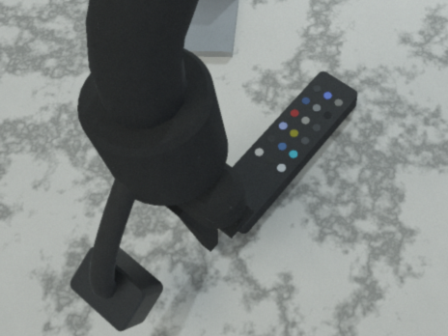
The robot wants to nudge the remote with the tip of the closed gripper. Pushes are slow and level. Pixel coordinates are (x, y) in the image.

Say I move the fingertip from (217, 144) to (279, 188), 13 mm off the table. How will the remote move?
It slides, and turns counterclockwise by about 30° (seen from above).
